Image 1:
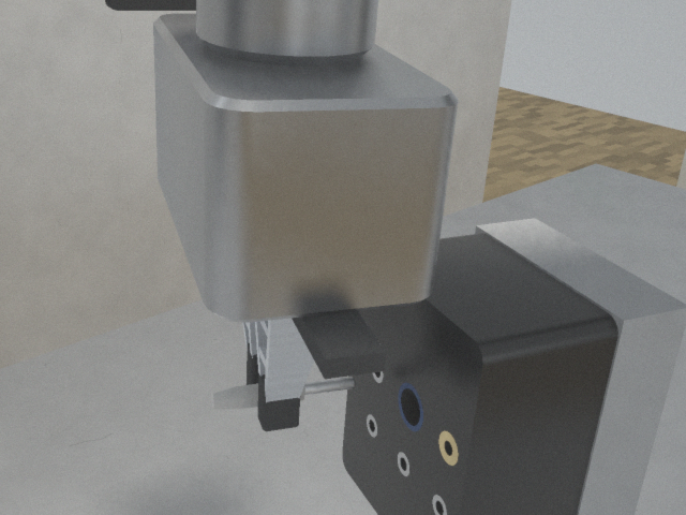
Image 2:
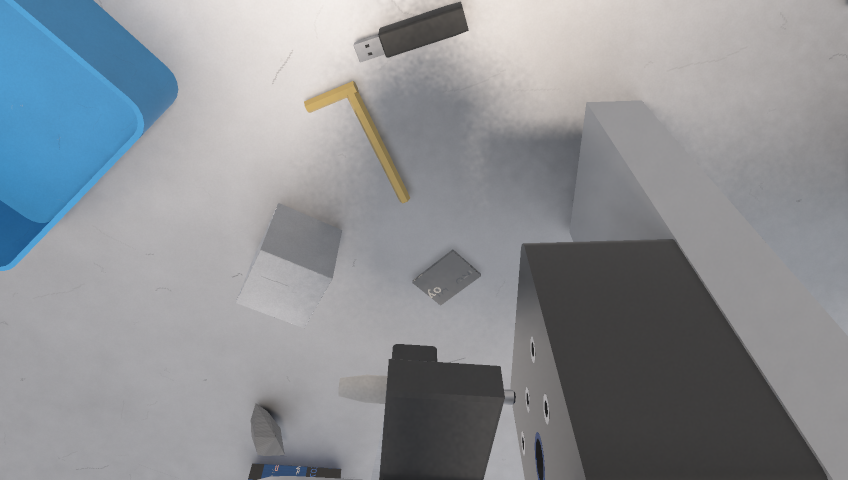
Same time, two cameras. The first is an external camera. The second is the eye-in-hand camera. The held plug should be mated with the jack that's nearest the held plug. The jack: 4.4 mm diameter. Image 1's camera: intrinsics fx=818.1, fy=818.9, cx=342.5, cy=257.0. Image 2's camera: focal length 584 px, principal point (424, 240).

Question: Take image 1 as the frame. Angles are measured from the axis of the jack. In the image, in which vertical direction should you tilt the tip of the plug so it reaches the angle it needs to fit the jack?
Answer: Up
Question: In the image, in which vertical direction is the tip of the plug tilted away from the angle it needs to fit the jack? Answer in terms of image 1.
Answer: Down
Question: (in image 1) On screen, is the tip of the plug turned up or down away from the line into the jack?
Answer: down
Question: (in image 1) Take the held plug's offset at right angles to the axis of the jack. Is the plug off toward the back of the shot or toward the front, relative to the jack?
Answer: Toward the back
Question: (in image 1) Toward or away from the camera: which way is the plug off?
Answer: Away from the camera
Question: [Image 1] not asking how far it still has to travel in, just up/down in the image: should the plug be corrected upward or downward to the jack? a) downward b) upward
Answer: b
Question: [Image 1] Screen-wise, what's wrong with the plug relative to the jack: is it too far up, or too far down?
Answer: It's too far down on the screen.
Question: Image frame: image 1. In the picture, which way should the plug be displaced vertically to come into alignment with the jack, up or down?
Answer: Up
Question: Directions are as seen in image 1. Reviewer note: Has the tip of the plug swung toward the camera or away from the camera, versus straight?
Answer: The tip has swung 6° toward the camera.
